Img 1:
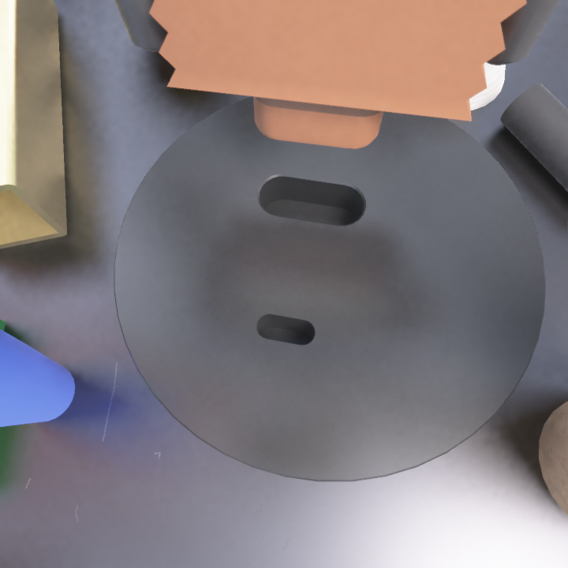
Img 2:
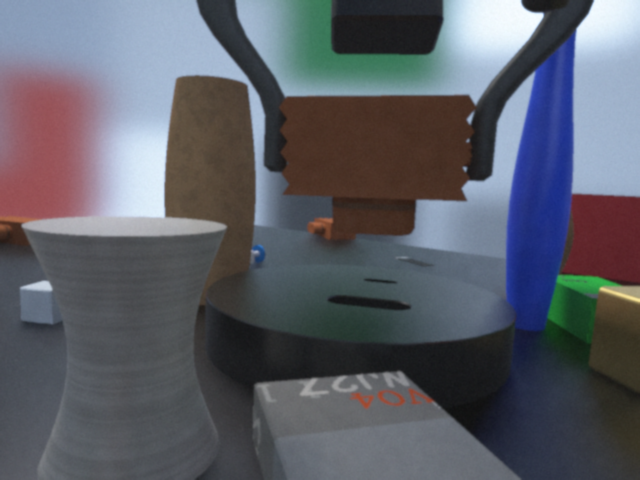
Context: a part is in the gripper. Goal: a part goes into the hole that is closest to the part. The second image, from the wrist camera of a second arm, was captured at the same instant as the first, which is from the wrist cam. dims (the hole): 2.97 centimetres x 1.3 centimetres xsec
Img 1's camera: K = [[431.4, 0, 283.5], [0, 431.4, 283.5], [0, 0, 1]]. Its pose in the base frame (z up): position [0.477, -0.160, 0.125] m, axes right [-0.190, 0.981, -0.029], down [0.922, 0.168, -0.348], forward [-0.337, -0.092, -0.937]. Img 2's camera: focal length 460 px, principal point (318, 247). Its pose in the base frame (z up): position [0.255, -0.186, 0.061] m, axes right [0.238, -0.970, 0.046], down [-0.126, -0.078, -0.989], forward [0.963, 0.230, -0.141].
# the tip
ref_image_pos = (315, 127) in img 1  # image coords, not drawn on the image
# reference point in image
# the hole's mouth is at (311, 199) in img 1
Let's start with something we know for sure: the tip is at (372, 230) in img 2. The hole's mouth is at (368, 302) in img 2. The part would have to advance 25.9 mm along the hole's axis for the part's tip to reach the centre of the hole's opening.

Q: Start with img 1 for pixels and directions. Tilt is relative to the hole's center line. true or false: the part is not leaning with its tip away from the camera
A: true
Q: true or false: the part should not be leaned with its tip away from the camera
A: false
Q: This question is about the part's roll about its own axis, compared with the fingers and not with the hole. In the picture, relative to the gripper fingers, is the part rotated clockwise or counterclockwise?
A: It's rotated clockwise.
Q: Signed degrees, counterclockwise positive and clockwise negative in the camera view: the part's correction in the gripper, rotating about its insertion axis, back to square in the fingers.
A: 4°
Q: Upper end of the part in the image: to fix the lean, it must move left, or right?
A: left
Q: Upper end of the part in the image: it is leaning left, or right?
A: right
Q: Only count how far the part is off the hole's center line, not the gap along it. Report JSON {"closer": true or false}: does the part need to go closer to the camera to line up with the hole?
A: {"closer": true}
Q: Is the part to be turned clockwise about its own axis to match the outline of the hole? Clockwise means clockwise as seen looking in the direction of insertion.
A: yes
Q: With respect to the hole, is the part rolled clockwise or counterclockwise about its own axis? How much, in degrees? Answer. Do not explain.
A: counterclockwise, 2°
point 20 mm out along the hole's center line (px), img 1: (313, 154)
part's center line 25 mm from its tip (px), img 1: (327, 11)
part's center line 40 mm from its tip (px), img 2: (376, 107)
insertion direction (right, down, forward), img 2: [-0.05, 0.99, 0.14]
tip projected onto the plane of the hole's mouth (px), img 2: (368, 304)
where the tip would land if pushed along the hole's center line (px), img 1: (312, 191)
